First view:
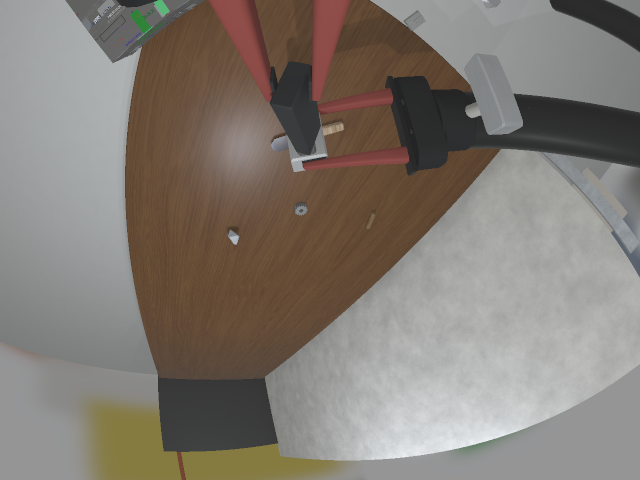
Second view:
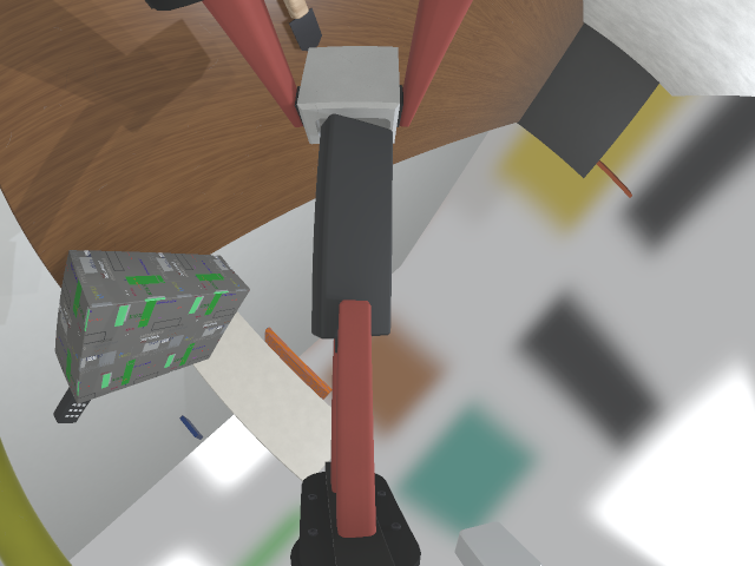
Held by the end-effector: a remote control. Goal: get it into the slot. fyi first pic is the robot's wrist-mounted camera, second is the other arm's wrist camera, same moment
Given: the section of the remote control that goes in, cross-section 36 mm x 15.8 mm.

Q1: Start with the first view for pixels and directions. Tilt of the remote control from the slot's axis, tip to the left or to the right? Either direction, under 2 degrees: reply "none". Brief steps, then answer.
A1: Tip at [308, 137]
50 mm back along its center line: [302, 118]
If it were straight, that would be at [307, 117]
The difference has a component of 6.0 px to the left
At about 1.22 px/mm, that's 6.0 / 1.22 = 4.9 mm
Its tail end leans asin(4.9 / 50) = 6° that way, so its tip points to the right
Answer: right

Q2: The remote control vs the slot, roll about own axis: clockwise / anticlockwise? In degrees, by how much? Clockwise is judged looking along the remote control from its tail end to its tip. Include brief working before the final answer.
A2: Across its tip, its midline runs from [302, 136] to [314, 139]
Matched to the slot, that would run from [301, 139] to [315, 136]
So it's rolled about 29° clockwise
Answer: 29 degrees clockwise

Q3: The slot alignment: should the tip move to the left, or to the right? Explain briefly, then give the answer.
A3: Tip at [308, 137], slot at [304, 137]
Gap along the axis ≈ 1.9 mm
Pushed straight in, it lands at [308, 138]
Its miss has a component of 4.1 px to the right
Scale that way ≈ 0.98 px/mm
Offset = 4.1 / 0.98 = 4.2 mm
Answer: left

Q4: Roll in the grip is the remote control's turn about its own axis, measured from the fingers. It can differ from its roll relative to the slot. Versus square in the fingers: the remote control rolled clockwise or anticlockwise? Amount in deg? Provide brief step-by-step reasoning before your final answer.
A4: Across its tip, its midline runs from [302, 136] to [314, 139]
Square in the fingers, that would run from [301, 138] to [315, 137]
So it's rolled about 19° clockwise
Answer: 19 degrees clockwise

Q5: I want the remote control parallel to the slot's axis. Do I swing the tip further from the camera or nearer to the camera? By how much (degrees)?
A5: 1 degree nearer
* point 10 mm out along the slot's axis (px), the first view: [304, 133]
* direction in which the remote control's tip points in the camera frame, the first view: [0.07, -0.06, 1.00]
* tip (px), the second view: [357, 127]
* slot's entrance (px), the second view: [353, 128]
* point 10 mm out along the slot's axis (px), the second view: [352, 143]
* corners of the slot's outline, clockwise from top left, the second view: [314, 118], [391, 118], [388, 139], [319, 138]
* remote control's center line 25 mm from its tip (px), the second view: [355, 169]
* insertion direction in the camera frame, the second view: [0.01, -0.99, 0.11]
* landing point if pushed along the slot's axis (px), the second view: [357, 124]
